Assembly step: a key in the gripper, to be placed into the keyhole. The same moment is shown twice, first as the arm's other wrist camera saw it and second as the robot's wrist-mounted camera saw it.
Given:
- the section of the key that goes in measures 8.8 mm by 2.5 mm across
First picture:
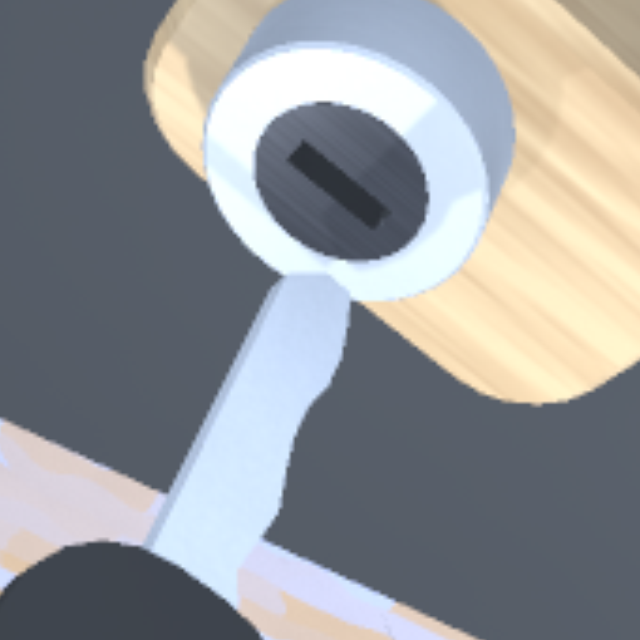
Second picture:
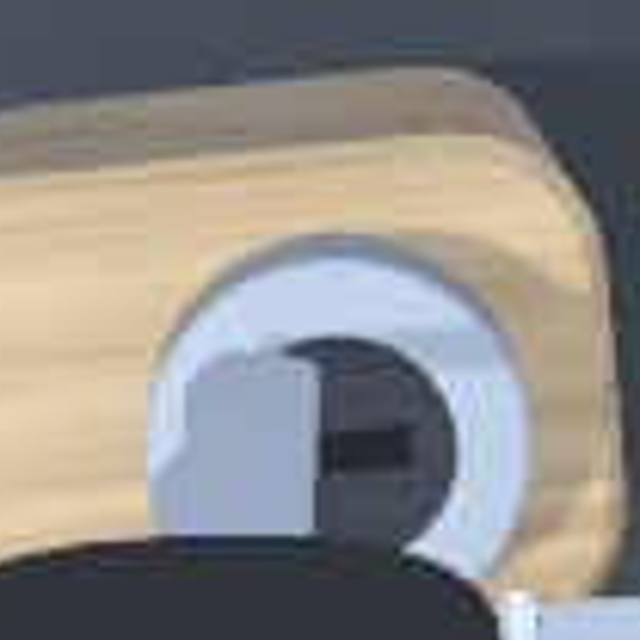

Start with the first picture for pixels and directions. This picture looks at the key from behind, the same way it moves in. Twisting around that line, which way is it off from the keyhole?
Clockwise.
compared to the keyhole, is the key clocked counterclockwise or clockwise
clockwise
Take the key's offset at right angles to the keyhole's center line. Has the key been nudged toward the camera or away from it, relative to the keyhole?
Away from it
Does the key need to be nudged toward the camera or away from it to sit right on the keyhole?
Toward it
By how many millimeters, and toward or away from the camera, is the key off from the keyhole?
7.5 mm away from the camera.
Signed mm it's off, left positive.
-3.2 mm
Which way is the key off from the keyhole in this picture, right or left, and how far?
Right, 3.2 mm
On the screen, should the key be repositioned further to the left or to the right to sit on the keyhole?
It should be repositioned further to the left.
